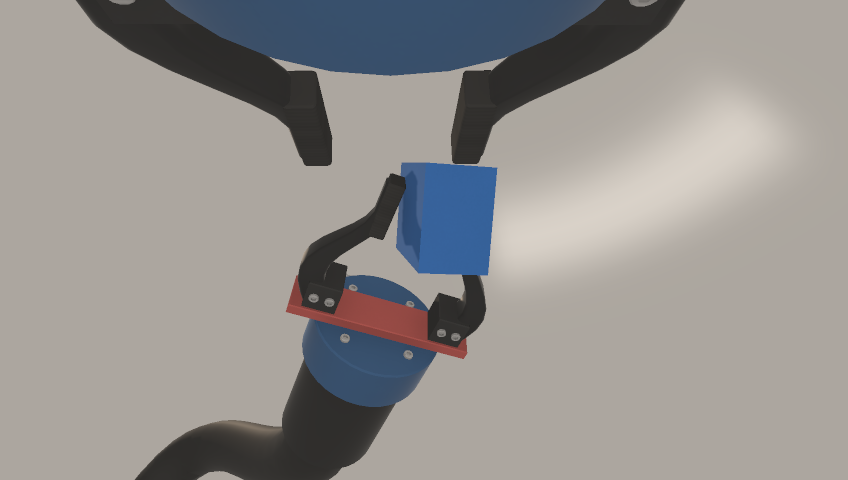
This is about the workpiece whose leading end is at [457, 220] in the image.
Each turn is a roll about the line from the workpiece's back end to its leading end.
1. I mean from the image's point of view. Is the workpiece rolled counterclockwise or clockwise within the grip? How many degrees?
counterclockwise, 15 degrees
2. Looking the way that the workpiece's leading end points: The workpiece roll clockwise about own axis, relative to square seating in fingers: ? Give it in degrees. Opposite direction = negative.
15
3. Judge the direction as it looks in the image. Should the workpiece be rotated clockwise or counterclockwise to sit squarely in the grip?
clockwise
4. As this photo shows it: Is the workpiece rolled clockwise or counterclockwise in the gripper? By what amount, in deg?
counterclockwise, 15 degrees
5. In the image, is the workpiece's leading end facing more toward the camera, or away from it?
toward
